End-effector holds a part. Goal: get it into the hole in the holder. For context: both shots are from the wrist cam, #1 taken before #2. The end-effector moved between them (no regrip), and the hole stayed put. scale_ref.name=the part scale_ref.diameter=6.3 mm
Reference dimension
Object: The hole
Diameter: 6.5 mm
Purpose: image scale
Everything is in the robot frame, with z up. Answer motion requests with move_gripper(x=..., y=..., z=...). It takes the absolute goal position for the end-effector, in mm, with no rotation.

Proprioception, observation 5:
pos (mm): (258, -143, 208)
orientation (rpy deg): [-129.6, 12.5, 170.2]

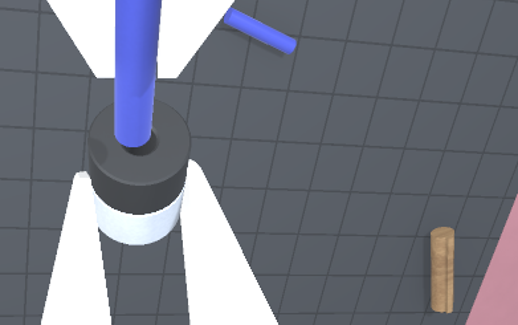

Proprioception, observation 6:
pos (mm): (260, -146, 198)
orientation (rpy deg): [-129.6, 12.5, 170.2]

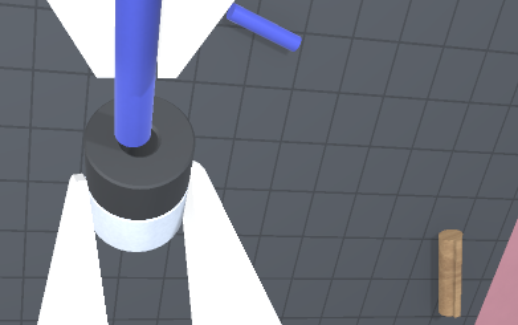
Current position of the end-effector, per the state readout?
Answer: (260, -146, 198)
